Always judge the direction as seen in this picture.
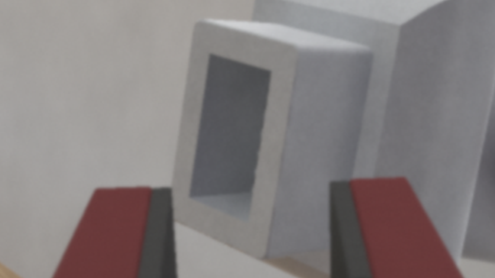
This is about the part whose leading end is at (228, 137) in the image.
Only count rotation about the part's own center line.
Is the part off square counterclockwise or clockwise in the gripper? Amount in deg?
Counterclockwise, 12°

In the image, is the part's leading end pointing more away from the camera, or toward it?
Toward

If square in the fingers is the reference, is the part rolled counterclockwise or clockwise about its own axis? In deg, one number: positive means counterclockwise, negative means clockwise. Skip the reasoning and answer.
12
